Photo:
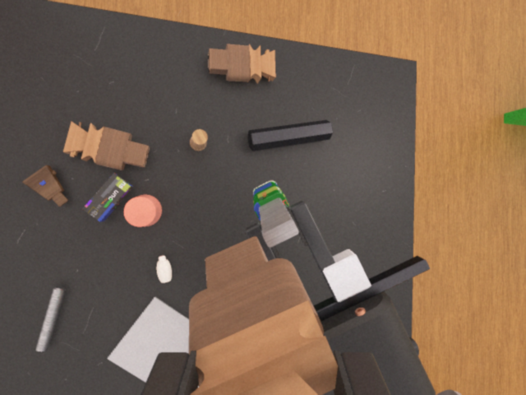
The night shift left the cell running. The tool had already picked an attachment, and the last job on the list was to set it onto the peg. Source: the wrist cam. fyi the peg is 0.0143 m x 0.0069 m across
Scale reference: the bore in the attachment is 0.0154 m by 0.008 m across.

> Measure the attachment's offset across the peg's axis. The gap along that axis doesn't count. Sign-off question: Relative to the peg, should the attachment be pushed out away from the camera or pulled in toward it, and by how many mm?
In toward the camera, 9.0 mm
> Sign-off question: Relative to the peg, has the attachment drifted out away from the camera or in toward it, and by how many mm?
Out away from the camera, 9.0 mm
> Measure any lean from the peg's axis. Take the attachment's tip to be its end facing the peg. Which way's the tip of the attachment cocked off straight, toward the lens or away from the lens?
Toward
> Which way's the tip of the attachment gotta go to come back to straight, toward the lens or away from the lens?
Away
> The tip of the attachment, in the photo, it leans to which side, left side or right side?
left
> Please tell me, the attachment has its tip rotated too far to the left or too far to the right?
Too far to the left.
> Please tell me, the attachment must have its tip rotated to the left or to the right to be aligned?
To the right.
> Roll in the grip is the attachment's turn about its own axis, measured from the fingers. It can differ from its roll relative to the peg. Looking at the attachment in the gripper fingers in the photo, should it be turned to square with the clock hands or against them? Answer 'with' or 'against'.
with
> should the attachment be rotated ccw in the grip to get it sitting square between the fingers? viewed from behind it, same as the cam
no
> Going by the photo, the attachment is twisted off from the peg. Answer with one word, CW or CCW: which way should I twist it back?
CCW
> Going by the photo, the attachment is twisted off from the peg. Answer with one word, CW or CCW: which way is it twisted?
CW
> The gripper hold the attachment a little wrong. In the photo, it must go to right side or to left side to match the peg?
Right side
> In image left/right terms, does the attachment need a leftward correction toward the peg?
No
